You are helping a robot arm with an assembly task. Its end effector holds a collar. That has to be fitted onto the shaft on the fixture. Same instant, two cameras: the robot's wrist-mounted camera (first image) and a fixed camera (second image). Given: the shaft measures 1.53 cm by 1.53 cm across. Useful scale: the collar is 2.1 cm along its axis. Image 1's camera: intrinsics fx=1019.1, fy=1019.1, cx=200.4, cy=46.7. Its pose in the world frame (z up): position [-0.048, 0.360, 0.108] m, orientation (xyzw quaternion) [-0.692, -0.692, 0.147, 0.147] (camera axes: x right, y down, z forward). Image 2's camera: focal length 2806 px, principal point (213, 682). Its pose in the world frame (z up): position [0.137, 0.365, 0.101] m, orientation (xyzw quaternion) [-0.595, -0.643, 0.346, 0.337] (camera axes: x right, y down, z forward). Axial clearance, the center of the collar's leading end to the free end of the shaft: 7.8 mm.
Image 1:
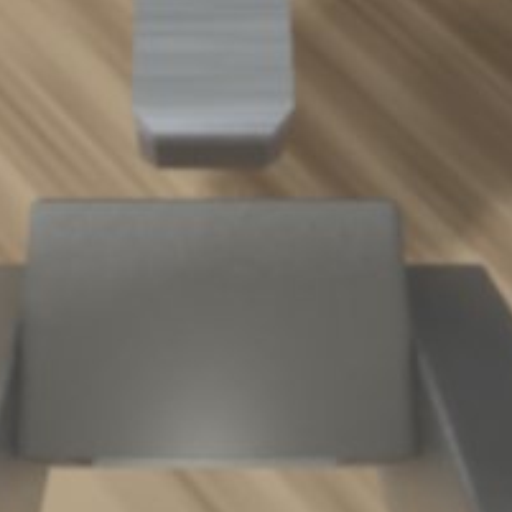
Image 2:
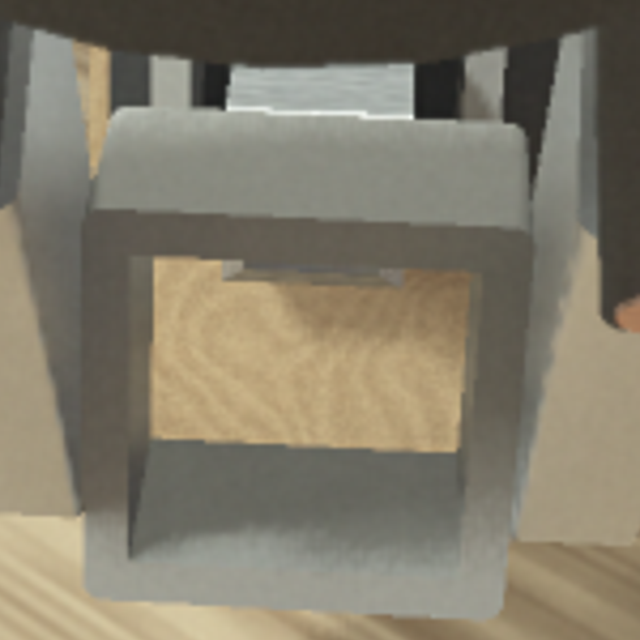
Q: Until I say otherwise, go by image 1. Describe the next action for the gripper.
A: Shift the collar 5.0 mm nearer to the camera. Then slide it straight on.
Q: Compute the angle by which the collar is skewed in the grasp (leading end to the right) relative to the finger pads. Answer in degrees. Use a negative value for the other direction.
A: 0.1
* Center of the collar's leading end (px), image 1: (213, 241)
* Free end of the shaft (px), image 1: (211, 152)
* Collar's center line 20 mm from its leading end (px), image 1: (214, 453)
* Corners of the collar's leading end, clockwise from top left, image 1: (27, 198), (403, 198), (352, 274), (71, 274)
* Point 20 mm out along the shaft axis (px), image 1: (212, 360)
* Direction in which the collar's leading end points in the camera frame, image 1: [0.00, -0.91, 0.41]
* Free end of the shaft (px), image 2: (314, 209)
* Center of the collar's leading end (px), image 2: (310, 305)
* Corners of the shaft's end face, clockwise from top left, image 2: (247, 141), (386, 147), (379, 275), (244, 269)
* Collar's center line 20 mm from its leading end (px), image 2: (299, 417)
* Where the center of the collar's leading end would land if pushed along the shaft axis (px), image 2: (313, 265)
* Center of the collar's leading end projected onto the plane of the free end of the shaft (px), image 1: (212, 167)
